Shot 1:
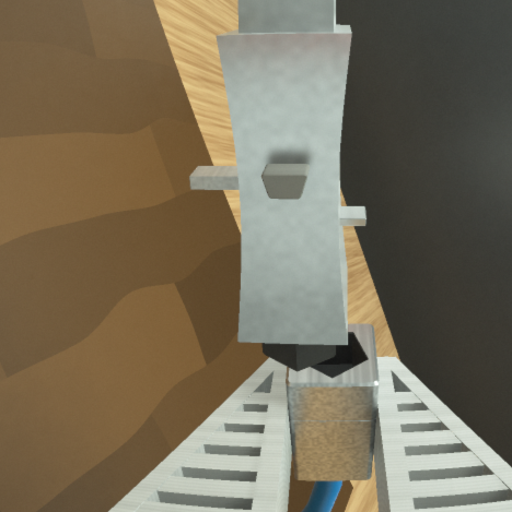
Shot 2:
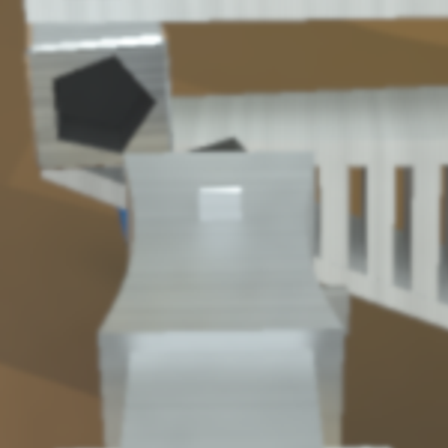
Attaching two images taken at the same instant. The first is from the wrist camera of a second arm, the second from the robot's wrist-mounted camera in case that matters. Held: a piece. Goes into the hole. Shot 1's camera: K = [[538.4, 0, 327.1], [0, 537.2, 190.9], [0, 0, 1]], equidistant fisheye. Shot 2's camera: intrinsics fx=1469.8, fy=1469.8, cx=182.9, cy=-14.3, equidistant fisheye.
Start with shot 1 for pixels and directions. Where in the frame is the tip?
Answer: (300, 349)
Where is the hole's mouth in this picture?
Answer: (332, 351)
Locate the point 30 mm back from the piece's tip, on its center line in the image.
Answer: (293, 91)
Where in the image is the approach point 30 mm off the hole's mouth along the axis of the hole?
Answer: (331, 156)
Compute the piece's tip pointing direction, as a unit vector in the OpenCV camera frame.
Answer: [0.00, 0.94, 0.35]
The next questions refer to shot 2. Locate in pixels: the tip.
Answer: (220, 178)
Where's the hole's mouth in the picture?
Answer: (100, 106)
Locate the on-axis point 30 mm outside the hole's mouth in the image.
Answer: (112, 254)
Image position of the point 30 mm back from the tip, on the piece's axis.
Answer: (221, 354)
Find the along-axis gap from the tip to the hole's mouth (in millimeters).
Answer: 10 mm
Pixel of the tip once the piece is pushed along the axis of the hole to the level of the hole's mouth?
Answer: (209, 135)
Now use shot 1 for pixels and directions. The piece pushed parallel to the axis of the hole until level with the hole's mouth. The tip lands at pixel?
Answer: (303, 403)
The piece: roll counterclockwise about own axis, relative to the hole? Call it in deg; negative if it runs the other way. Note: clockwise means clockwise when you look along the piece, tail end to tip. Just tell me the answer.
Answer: -1
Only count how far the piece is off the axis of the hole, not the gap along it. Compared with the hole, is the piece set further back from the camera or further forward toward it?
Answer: Further forward
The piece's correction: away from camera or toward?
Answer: Away from the camera.
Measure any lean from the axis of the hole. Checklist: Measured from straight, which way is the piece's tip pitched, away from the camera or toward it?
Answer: The tip is pitched 6° toward the camera.
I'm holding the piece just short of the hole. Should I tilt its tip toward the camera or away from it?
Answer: Away from the camera.
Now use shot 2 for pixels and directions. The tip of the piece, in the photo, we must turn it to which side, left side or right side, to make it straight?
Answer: left
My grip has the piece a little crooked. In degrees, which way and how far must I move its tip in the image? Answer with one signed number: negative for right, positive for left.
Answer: 6°
